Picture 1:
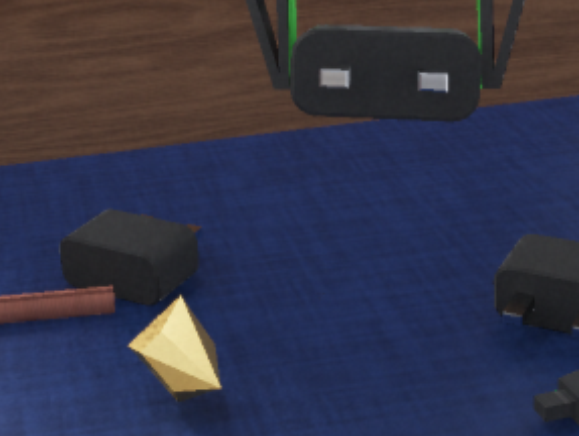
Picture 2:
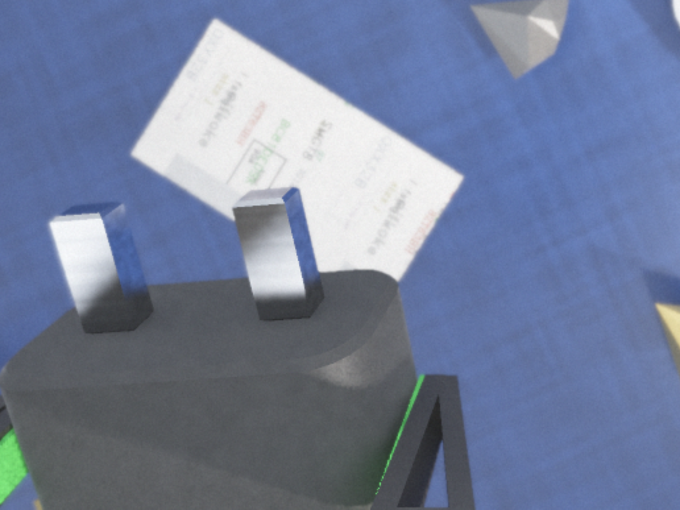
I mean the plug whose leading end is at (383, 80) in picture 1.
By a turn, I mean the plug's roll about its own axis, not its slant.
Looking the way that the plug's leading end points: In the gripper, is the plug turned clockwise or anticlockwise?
Anticlockwise
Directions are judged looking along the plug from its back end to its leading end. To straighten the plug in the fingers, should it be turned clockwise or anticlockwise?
Clockwise
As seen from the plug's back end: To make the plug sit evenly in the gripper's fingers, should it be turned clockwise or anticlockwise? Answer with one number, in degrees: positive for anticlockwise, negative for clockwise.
-3
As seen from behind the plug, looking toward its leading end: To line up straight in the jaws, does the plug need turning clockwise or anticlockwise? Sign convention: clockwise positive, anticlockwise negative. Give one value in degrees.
3
